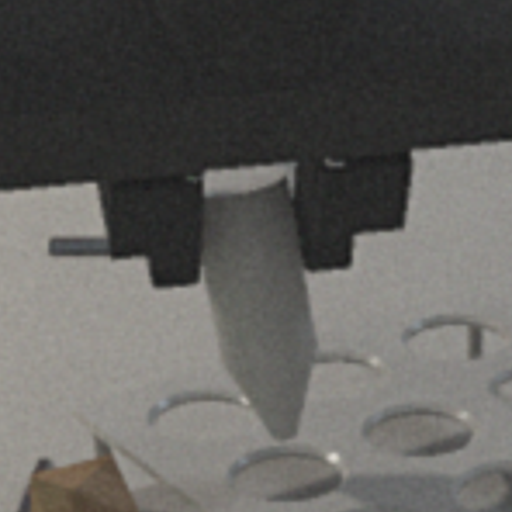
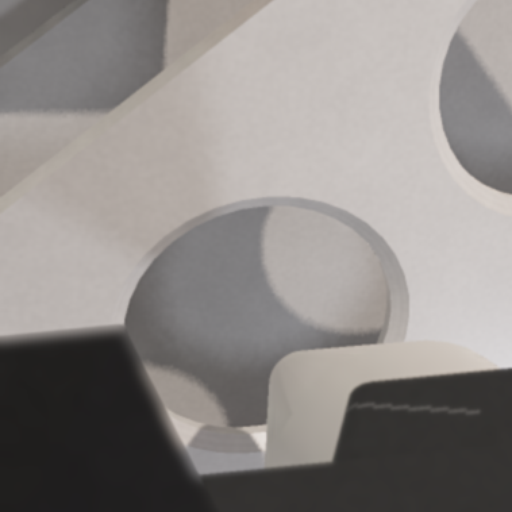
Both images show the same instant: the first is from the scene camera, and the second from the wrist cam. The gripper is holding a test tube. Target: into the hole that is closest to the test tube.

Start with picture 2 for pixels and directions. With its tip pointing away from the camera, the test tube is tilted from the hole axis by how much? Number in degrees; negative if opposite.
5.4

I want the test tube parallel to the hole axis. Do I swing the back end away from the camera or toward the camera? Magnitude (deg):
away, 5.4 deg

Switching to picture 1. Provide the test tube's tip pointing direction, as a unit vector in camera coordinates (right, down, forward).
[0.16, 0.88, 0.45]

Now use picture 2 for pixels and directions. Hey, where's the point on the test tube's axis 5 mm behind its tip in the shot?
(319, 396)

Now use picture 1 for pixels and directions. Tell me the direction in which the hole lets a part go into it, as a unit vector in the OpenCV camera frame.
[0.02, 0.83, 0.56]

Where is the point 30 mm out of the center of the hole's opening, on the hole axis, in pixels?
(283, 371)

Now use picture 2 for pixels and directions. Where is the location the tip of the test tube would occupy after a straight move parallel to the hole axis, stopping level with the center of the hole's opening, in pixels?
(269, 329)

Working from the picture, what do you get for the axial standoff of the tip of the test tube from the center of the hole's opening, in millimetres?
11 mm

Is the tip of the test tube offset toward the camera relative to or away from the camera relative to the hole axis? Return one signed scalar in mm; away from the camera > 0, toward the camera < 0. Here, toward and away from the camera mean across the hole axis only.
0

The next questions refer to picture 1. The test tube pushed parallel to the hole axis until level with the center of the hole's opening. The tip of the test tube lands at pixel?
(287, 472)

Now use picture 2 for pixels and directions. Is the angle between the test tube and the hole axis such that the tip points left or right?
left

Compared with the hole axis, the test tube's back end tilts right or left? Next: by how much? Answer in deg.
right, 8.9 deg

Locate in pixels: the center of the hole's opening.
(269, 331)

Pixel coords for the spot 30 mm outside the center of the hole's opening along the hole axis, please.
(360, 484)

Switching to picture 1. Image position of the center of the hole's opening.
(288, 472)

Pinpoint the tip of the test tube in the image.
(285, 436)

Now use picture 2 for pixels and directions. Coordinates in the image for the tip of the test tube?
(299, 379)

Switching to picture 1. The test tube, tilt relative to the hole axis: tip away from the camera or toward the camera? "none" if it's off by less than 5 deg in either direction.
toward

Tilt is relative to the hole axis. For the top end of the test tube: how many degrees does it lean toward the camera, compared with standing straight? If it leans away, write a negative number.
-7.0°
